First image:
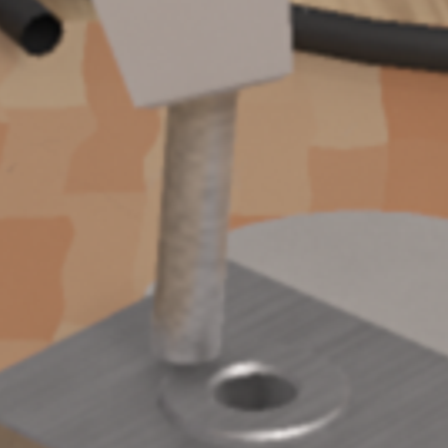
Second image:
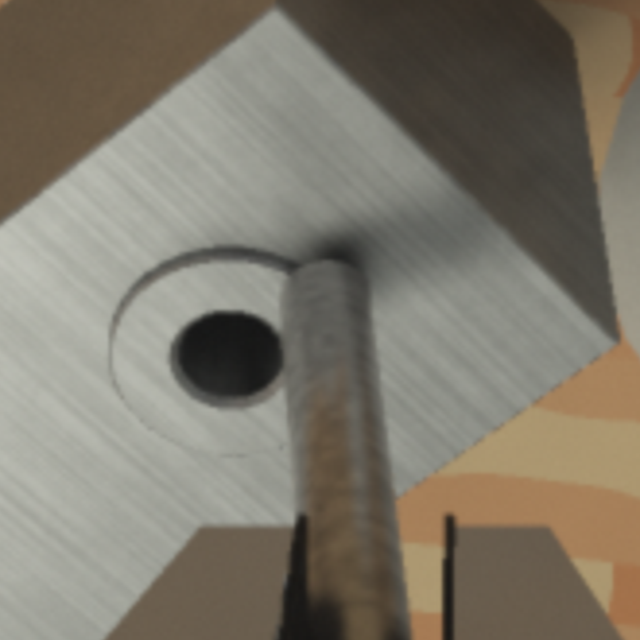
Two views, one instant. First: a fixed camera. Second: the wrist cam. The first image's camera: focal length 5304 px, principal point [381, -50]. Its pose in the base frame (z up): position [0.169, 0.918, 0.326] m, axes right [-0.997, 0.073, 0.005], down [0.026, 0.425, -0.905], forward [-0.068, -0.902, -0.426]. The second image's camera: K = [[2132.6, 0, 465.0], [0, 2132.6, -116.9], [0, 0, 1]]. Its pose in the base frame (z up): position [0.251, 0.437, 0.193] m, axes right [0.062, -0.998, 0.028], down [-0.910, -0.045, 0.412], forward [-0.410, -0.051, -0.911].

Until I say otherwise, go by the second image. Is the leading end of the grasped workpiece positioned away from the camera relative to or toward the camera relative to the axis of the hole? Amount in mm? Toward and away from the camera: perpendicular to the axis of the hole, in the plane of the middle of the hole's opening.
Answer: Toward, 7.2 mm
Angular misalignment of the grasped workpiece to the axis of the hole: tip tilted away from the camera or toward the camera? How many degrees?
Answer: Toward, 4.3°
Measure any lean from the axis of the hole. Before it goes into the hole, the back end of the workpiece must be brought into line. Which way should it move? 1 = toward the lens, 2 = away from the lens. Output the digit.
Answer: 1
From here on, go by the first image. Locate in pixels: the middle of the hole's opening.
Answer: [254, 387]
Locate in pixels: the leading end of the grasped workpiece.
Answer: [184, 349]
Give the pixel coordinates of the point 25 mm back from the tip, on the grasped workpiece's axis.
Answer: [200, 127]
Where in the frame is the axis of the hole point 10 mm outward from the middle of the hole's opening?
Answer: [254, 302]
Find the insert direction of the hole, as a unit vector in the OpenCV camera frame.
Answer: [-0.01, 0.90, 0.43]
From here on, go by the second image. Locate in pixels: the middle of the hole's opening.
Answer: [230, 360]
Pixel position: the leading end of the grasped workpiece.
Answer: [324, 296]
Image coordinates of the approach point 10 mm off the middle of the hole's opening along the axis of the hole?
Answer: [221, 441]
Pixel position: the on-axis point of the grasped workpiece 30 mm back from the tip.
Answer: [353, 592]
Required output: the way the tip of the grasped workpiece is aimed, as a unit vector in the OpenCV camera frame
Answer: [-0.12, -0.49, 0.87]
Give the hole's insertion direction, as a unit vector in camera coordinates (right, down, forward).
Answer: [-0.03, -0.41, 0.91]
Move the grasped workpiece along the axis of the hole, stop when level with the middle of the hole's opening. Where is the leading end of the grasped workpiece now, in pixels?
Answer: [324, 292]
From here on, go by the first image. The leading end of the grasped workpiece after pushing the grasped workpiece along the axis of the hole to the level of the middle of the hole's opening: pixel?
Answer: [184, 354]
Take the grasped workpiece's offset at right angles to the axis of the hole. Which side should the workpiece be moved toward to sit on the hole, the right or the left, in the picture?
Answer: right
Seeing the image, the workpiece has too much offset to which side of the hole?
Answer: The left
